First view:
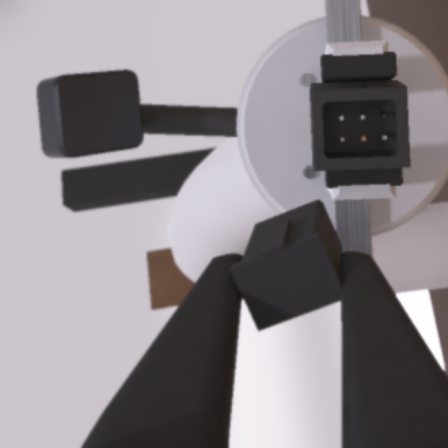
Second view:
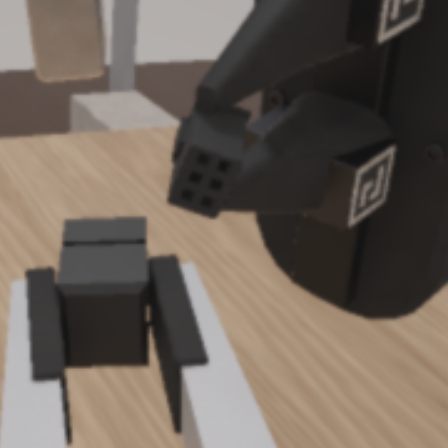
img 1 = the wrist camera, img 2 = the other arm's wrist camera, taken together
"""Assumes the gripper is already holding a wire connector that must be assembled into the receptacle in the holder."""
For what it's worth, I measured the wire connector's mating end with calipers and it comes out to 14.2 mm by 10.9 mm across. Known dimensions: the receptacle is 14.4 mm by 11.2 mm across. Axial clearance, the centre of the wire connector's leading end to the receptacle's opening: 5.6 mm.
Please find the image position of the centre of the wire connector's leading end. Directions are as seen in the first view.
(298, 236)
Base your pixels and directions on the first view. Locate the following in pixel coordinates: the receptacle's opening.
(360, 129)
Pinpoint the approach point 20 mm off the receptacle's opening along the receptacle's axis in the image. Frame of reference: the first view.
(365, 144)
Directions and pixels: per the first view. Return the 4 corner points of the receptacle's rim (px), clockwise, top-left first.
(321, 102), (395, 99), (398, 156), (324, 158)
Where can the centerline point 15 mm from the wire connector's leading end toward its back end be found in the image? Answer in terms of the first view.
(290, 272)
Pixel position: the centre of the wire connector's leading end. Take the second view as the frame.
(204, 184)
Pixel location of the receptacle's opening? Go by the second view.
(107, 258)
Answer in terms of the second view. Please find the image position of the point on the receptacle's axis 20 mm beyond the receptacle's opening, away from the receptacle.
(110, 208)
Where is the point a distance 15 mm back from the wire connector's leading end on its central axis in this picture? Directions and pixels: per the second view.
(209, 145)
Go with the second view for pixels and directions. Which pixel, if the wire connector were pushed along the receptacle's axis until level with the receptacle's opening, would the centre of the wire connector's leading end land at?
(205, 198)
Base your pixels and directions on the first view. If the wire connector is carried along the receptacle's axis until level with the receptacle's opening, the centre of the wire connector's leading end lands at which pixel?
(299, 228)
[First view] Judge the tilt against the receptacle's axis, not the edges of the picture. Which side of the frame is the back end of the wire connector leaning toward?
Left
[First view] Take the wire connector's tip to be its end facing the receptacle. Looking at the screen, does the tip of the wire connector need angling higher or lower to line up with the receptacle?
Lower
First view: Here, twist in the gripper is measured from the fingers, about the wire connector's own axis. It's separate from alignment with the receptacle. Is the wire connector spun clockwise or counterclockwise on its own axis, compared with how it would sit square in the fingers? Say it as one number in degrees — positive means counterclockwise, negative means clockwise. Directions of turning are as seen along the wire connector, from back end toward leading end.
20
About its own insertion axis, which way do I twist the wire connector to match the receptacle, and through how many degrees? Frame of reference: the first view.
Clockwise, through 20 degrees.
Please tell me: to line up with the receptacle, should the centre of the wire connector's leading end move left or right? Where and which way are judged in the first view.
right
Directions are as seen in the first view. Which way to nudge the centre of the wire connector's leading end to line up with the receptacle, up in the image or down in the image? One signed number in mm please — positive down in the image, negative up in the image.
-20
